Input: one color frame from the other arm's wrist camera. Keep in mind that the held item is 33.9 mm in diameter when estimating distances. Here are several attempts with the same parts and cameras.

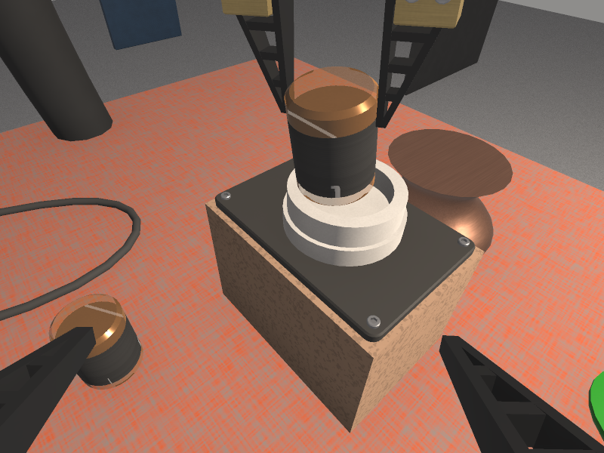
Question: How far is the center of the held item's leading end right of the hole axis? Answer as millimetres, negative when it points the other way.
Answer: -5.5
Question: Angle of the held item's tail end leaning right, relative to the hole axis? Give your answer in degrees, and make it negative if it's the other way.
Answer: -6

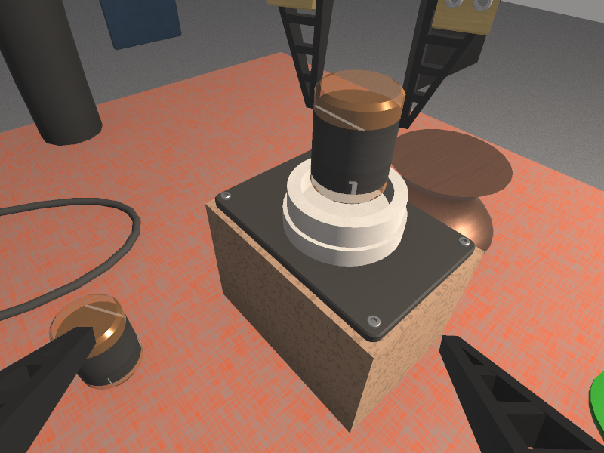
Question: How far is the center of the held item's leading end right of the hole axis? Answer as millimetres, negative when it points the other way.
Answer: 0.0
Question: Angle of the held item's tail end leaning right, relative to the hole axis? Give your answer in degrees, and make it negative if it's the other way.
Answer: 0

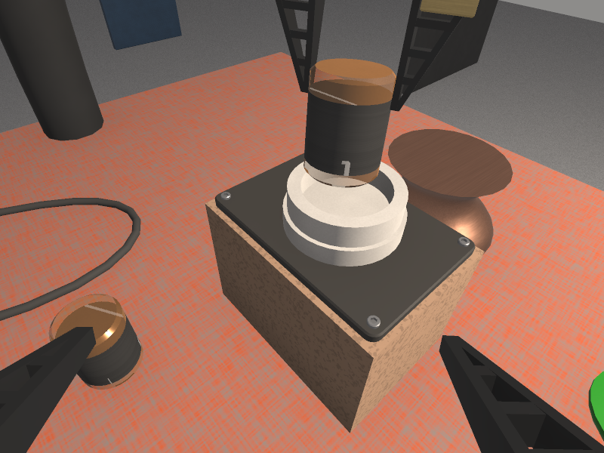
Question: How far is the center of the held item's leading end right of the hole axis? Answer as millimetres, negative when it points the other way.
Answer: -3.9
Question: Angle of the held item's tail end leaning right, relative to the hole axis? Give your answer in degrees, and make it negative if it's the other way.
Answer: +1

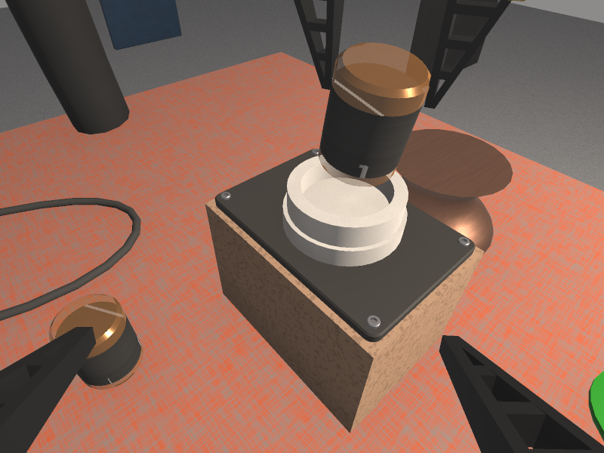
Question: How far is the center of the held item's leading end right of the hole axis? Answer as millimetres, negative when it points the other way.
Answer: +2.5
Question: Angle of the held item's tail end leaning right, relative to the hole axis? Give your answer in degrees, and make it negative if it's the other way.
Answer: +6

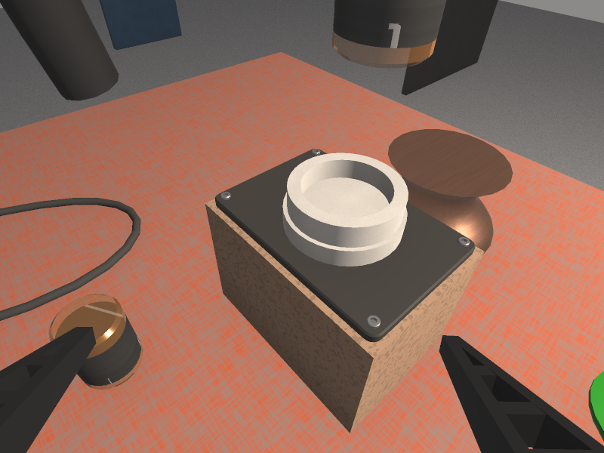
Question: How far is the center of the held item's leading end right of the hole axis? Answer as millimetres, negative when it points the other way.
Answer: +5.4
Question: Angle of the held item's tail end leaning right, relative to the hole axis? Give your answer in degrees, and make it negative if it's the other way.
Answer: 0

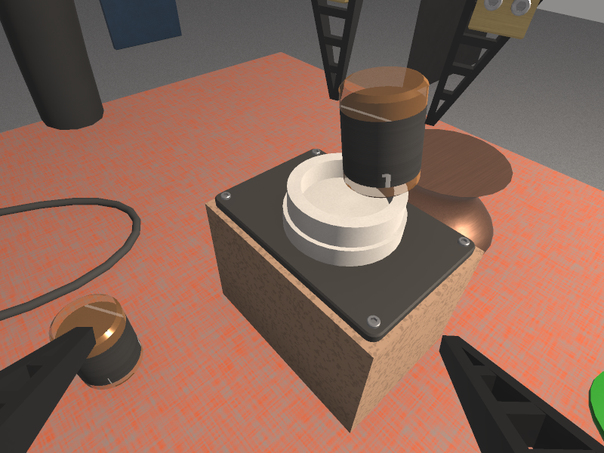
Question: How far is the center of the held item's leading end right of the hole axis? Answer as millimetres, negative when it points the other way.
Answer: +14.4
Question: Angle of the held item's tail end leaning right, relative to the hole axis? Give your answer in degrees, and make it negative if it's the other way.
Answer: -9

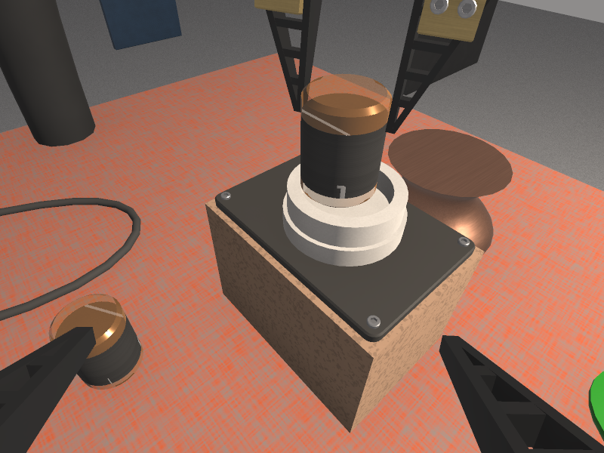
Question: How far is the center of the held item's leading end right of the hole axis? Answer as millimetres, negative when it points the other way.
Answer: -4.2
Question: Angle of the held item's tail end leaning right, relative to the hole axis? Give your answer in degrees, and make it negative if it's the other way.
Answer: -1

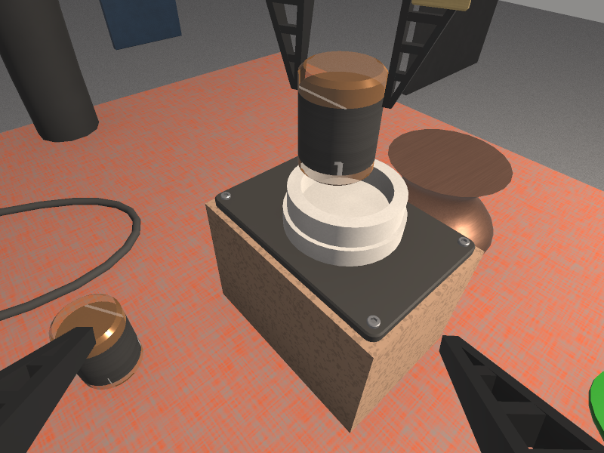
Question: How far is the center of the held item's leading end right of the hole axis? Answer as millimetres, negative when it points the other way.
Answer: -6.4
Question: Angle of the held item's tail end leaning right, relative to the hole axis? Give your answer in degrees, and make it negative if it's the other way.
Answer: -1
